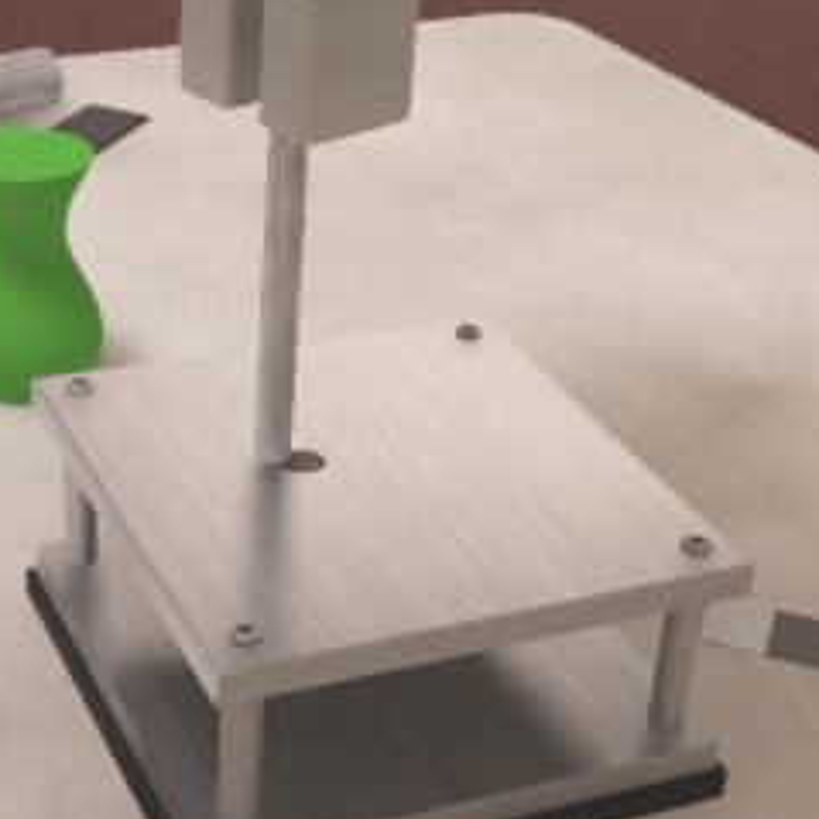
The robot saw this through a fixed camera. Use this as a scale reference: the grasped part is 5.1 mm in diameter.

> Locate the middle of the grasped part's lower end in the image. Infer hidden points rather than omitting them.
(272, 454)

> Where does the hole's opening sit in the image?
(302, 461)

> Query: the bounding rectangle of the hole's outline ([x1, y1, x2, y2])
[280, 450, 323, 472]

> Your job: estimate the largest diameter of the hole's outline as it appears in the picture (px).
44

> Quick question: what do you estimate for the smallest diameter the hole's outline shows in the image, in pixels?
21

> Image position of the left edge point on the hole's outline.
(280, 460)

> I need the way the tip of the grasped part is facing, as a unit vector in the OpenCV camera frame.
[-0.07, 0.86, 0.51]

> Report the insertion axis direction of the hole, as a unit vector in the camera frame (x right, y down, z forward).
[-0.06, 0.86, 0.50]

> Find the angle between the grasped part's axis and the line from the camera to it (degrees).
60

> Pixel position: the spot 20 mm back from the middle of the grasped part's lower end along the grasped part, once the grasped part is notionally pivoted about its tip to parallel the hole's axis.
(278, 319)

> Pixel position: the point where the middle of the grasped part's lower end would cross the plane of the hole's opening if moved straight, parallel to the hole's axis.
(271, 461)

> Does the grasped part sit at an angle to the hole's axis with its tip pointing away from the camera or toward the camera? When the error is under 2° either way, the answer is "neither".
neither

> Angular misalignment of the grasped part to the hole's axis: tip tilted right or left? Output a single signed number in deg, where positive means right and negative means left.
0

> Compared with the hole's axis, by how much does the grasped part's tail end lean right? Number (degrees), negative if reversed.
0

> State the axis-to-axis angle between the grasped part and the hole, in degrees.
0

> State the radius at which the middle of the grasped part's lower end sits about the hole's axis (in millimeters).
4
